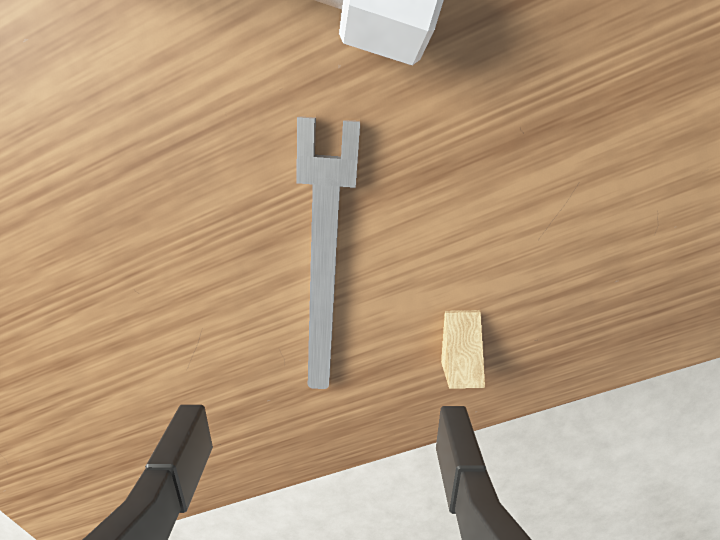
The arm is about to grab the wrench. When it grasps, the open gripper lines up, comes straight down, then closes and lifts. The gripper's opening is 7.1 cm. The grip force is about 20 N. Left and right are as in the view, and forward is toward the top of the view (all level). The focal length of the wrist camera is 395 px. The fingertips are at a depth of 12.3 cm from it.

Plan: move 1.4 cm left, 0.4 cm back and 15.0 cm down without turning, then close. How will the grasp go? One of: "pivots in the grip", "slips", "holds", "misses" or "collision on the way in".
holds
